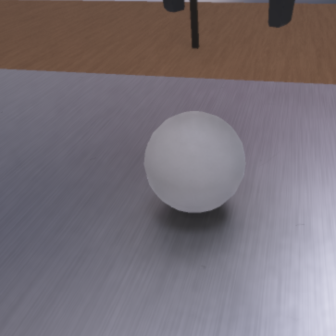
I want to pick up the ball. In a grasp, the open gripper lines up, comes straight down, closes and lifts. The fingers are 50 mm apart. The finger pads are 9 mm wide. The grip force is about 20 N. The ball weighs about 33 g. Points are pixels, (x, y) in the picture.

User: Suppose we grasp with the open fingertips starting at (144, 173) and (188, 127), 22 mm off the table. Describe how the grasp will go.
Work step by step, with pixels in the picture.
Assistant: Way in: a finger hits the ball at (147, 155).
Answer: A finger hits the ball on the way in.
